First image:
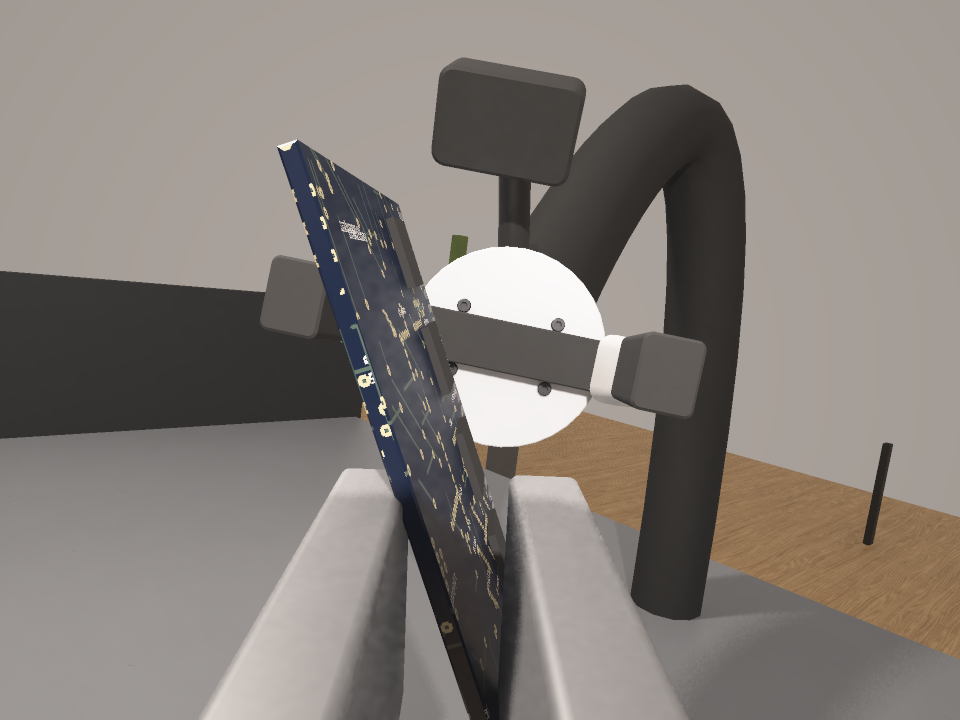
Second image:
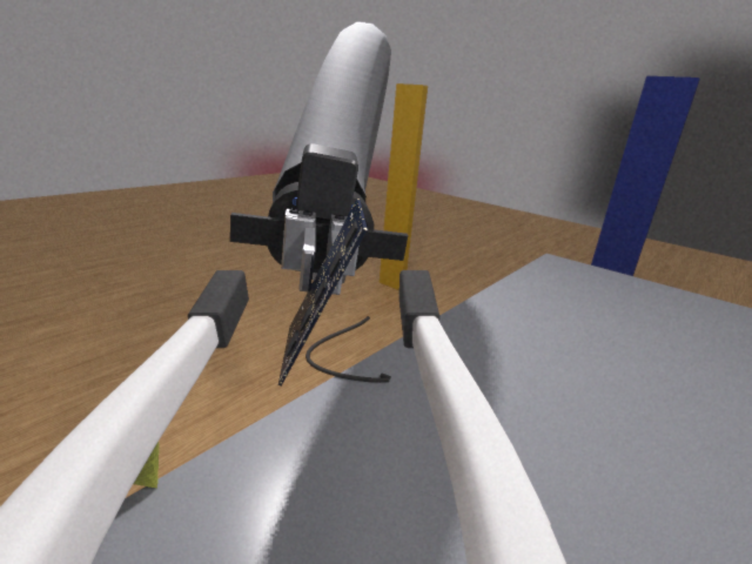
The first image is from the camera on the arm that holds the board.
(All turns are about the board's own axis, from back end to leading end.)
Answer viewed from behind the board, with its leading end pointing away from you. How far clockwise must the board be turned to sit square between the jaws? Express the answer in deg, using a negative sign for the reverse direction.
20

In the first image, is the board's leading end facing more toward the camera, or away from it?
Away
